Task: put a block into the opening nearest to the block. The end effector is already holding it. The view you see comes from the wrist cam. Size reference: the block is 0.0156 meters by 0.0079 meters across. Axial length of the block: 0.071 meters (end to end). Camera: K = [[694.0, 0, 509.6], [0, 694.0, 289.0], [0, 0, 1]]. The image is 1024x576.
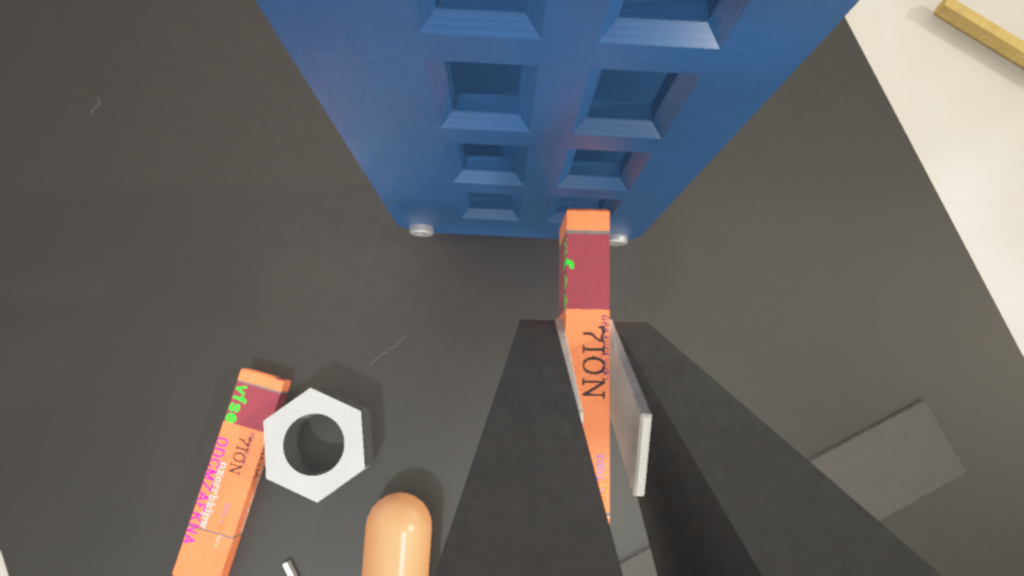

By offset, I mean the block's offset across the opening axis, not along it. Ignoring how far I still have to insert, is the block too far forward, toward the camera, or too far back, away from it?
It's too far forward.
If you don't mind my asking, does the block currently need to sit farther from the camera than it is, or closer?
farther
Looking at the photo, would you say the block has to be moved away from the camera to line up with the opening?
Yes
